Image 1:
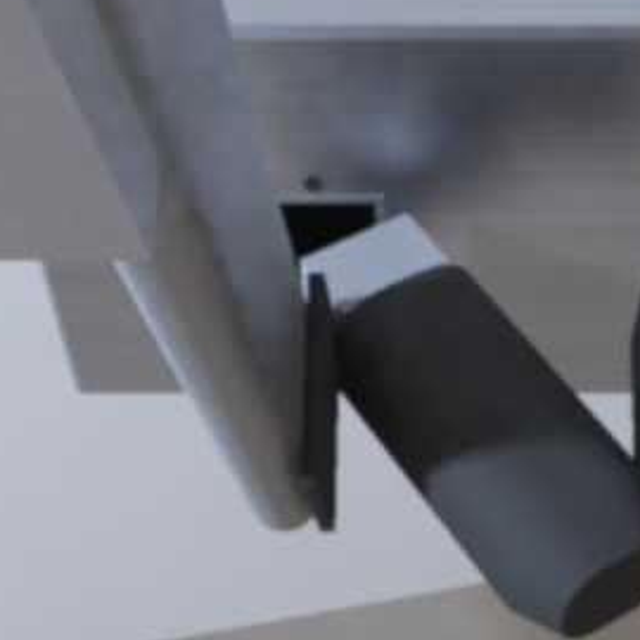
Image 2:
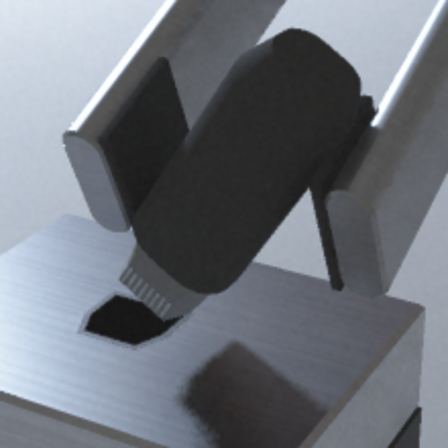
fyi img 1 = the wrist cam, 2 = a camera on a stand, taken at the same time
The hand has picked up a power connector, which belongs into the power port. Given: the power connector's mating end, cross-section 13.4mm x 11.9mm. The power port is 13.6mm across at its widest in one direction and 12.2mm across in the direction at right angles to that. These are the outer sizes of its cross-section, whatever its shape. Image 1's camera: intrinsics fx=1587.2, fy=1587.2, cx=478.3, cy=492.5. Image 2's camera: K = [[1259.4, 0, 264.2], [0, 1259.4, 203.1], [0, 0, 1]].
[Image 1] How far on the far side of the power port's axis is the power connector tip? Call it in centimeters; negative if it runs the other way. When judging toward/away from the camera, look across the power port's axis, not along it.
-0.26

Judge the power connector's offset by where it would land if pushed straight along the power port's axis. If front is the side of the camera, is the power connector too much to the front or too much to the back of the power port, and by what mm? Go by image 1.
Too much to the front, 2.6 mm.

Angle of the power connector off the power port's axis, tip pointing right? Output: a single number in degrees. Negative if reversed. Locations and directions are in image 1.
-33

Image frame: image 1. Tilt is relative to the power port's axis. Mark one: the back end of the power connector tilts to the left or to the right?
right
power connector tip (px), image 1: (355, 273)
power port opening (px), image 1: (318, 242)
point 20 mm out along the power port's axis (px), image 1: (307, 369)
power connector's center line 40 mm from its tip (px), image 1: (561, 521)
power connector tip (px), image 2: (160, 283)
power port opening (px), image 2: (130, 321)
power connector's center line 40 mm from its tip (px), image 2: (282, 113)
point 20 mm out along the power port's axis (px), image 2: (125, 208)
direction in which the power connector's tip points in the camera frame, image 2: [-0.47, 0.63, 0.62]
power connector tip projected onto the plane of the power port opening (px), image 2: (162, 322)
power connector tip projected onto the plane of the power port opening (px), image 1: (358, 229)

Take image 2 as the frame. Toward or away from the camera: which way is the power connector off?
Toward the camera

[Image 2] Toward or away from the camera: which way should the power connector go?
Away from the camera

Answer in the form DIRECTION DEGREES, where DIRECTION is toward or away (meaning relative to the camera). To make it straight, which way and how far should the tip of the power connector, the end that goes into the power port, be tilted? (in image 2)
toward 22

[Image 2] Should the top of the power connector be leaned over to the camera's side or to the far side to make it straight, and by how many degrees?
To the far side, 22 degrees.
